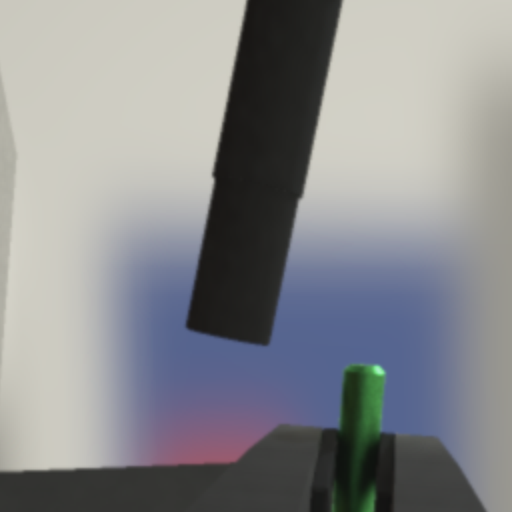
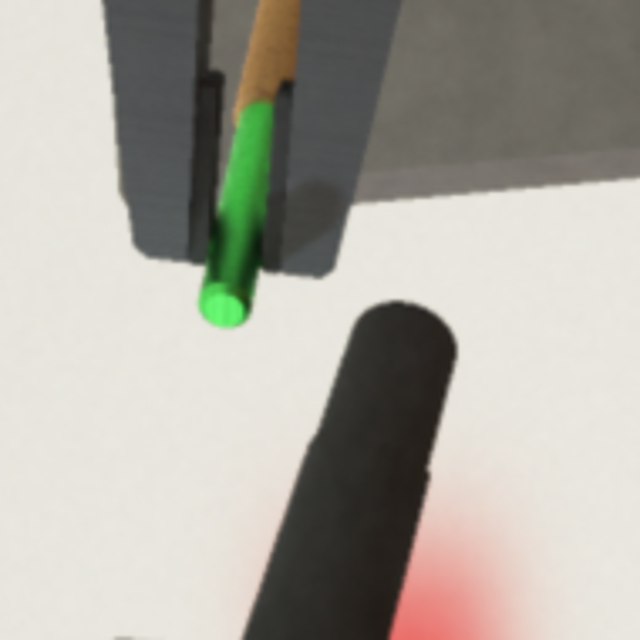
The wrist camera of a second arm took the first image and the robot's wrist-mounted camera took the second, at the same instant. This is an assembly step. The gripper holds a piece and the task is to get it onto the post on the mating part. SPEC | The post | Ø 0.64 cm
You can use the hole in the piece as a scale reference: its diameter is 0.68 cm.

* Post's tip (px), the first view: [364, 365]
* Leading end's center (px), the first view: [227, 337]
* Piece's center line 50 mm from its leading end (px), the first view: [294, 5]
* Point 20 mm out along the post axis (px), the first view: [375, 233]
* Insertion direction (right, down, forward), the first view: [-0.09, 0.99, 0.09]
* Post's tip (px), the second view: [223, 310]
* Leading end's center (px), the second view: [404, 345]
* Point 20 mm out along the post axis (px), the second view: [201, 418]
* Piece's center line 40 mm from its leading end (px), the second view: [334, 578]
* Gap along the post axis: 2.4 mm
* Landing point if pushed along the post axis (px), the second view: [405, 333]
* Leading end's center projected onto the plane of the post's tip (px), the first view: [226, 353]

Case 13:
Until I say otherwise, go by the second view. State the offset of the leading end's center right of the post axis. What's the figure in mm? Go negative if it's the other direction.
20.9

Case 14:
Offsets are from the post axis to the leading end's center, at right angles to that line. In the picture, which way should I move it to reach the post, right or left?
left

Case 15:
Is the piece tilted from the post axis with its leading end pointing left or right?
Right

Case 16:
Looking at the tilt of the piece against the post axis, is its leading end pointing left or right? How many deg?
Right, 7°
